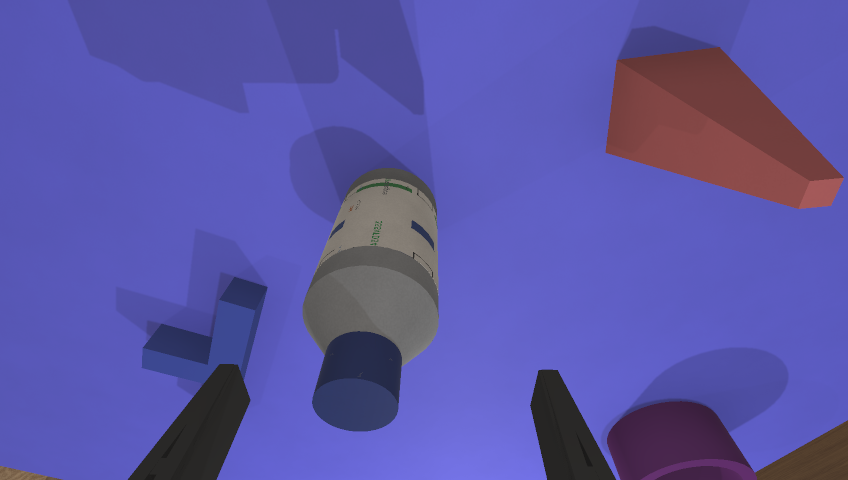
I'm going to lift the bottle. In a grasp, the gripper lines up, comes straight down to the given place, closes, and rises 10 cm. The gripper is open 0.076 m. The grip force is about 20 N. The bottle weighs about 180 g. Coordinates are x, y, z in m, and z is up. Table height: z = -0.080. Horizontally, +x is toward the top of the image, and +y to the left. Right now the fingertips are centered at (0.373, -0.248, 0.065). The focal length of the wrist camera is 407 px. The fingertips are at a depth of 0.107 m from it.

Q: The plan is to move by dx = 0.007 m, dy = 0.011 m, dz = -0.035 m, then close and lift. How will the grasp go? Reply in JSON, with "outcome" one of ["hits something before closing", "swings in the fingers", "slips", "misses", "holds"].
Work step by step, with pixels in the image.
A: Open fingertips: (248, 277) and (480, 281)
Their height above the table: 0.109 m
Way in: clear.
Between the pads: nothing. They close 0.012 m to the side of it.
Answer: {"outcome": "misses"}

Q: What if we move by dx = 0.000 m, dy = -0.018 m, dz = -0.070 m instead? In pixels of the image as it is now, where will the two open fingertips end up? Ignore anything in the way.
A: (354, 240) and (541, 242)

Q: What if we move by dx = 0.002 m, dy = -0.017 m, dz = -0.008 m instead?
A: (313, 355) and (589, 360)

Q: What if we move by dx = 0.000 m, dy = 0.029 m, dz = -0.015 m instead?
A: (168, 338) and (425, 342)

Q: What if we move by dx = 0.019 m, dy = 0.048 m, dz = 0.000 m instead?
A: (29, 329) and (344, 335)

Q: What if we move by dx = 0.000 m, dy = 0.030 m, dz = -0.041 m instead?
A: (205, 282) and (422, 285)

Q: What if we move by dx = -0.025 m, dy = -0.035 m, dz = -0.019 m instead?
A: (388, 385) and (617, 389)

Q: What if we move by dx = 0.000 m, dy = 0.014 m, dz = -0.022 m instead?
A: (228, 322) and (473, 326)
